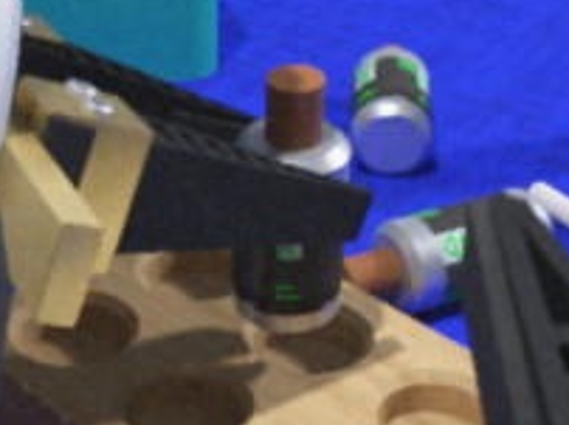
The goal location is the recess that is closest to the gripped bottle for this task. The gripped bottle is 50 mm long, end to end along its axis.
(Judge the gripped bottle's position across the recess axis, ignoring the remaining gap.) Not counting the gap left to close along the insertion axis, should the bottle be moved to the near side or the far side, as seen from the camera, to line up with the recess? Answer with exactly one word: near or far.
far
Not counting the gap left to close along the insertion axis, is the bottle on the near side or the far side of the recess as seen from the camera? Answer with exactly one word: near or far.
near
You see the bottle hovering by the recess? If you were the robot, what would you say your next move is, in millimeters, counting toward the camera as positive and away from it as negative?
-3 mm
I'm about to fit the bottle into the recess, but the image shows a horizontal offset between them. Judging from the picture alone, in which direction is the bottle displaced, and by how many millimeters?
Left, 5 mm.
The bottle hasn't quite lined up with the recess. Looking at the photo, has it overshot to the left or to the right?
It has overshot to the left.
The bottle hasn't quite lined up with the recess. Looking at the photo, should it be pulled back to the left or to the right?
It should be pulled back to the right.
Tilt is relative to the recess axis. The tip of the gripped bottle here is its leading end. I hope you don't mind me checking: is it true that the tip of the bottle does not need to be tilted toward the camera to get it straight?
No
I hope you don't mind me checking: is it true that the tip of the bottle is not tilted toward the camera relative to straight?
Yes
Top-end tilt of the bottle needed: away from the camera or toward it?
The top end needs tilting 2.8° away from the camera.
